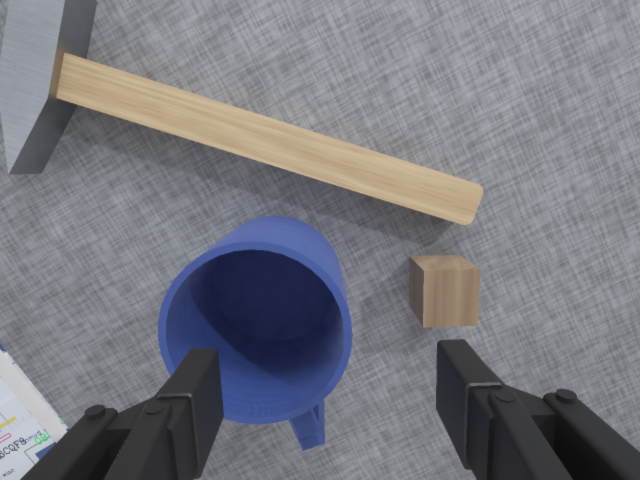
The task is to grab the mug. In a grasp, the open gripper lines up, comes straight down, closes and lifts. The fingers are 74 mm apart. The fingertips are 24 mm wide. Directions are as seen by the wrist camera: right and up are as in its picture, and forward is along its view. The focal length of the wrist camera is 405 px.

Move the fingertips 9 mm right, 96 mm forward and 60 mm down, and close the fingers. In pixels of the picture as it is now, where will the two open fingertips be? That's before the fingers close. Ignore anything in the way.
(276, 428) and (403, 423)

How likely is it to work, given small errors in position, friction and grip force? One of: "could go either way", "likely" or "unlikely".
unlikely
